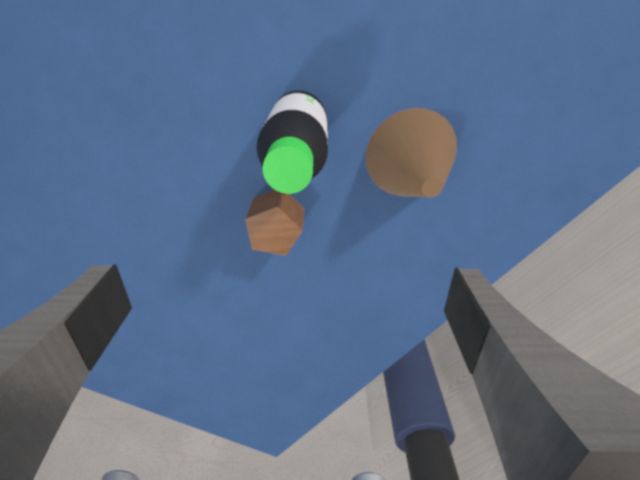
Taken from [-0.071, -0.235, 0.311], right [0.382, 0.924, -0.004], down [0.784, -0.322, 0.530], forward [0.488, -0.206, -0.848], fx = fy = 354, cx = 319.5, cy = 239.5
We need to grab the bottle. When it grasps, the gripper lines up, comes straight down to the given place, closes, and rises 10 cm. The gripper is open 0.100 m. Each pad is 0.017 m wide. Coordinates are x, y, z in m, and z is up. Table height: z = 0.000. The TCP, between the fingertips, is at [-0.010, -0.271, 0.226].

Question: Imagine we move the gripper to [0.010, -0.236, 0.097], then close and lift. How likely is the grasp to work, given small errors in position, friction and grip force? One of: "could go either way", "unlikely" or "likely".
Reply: unlikely
